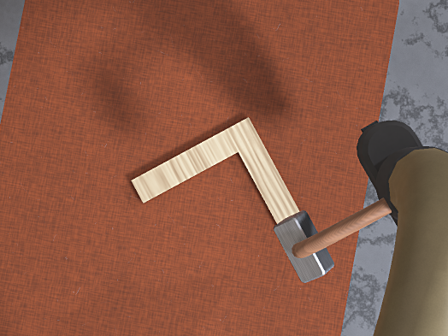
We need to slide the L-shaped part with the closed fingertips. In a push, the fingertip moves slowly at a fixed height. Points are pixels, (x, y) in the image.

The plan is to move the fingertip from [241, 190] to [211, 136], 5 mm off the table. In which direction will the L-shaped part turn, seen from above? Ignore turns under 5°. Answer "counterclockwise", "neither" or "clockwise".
neither
